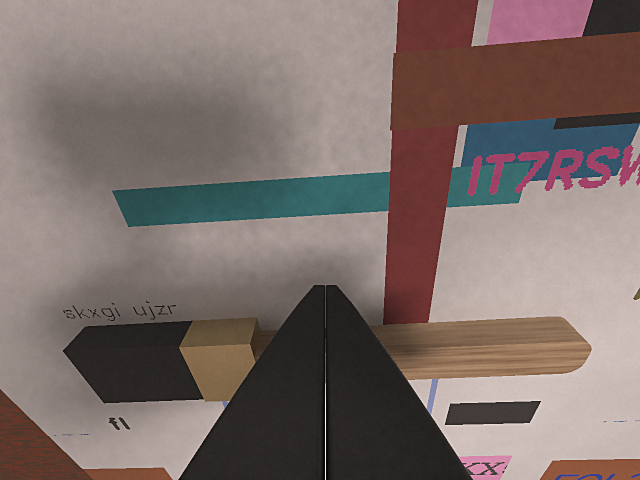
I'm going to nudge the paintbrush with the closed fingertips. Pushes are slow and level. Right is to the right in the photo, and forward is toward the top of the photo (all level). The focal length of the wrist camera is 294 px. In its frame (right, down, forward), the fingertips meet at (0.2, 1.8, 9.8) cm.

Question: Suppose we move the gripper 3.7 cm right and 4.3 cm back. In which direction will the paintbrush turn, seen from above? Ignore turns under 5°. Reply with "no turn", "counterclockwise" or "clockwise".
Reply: clockwise
